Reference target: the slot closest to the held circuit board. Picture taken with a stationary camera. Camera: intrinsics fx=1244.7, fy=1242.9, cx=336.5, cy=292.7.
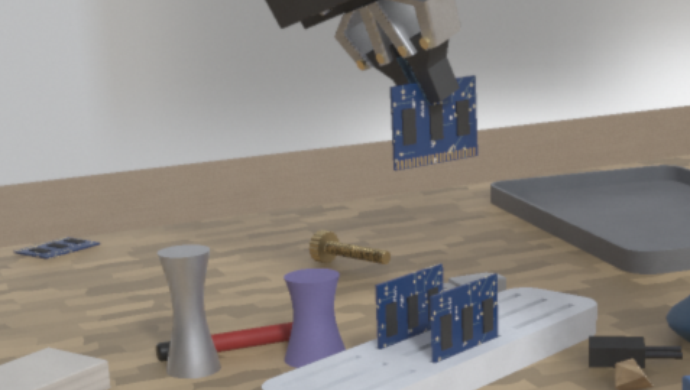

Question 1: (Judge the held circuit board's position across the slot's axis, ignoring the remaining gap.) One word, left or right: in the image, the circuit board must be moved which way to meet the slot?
left
